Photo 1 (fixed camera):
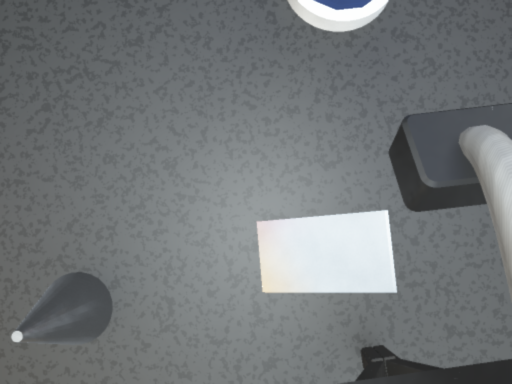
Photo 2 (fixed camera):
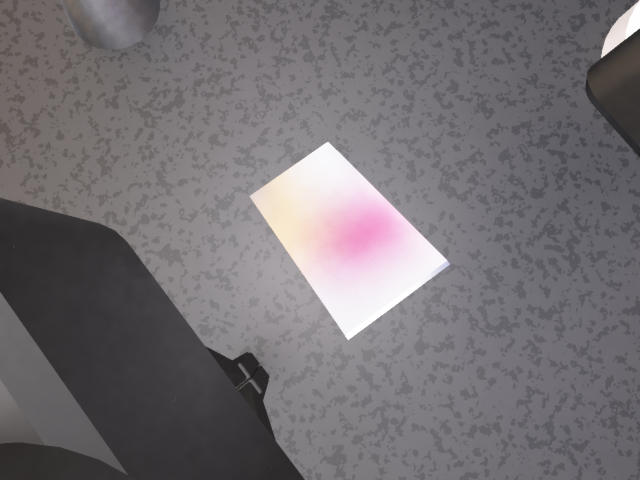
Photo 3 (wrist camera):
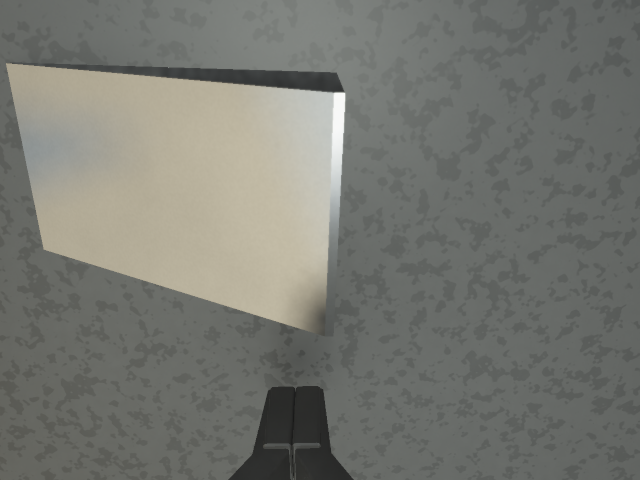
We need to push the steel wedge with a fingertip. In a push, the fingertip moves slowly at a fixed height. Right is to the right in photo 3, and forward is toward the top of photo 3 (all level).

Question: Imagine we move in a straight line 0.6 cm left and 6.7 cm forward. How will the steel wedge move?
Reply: It slides, and turns counterclockwise by about 10° (seen from above).

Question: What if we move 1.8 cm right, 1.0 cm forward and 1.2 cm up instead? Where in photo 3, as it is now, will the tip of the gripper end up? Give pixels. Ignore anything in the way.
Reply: (353, 407)
